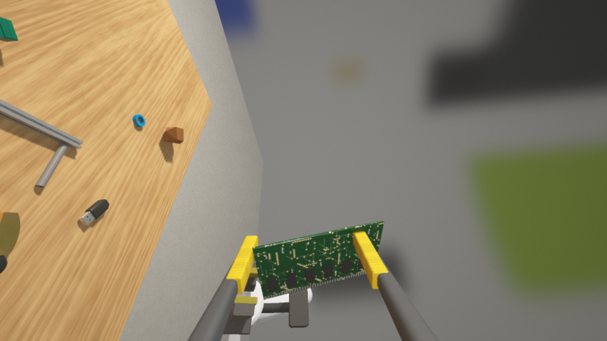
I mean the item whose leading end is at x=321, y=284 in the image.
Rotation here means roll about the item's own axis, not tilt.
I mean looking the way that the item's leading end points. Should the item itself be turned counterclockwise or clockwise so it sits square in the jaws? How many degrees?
clockwise, 12°
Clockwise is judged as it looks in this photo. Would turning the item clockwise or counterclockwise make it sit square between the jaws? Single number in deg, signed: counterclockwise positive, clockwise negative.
-12
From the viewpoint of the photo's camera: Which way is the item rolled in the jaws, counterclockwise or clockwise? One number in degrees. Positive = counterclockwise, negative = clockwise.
12
